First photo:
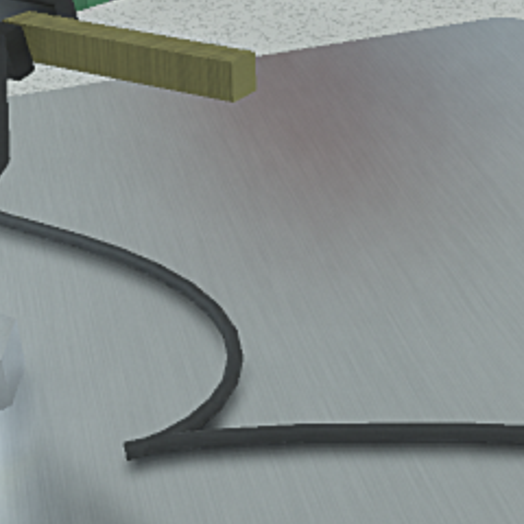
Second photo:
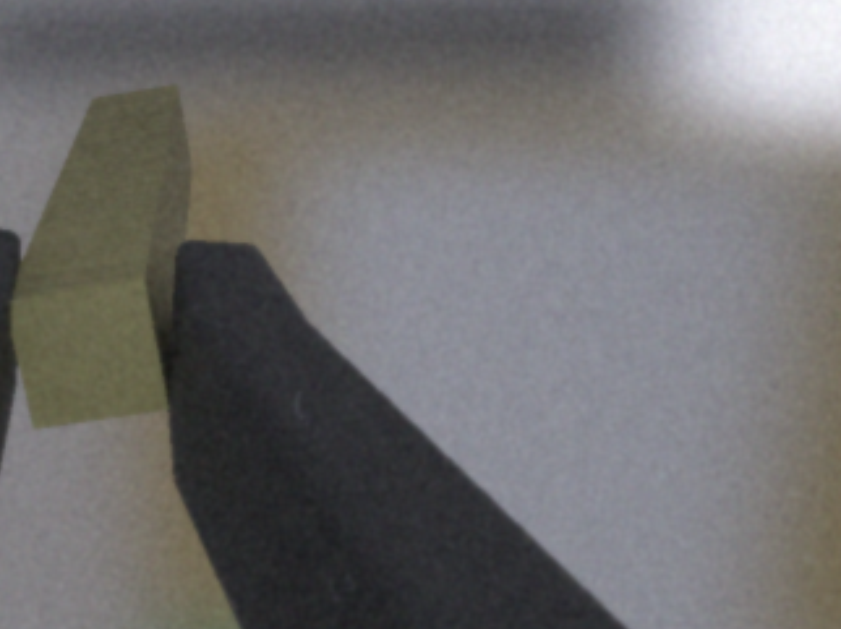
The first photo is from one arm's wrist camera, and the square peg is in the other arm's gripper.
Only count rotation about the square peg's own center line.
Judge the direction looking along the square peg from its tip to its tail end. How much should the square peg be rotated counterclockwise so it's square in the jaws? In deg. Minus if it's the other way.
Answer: 13.8
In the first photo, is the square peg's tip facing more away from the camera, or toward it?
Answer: toward
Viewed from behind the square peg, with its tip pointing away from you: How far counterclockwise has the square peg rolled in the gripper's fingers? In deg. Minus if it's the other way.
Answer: 13.8
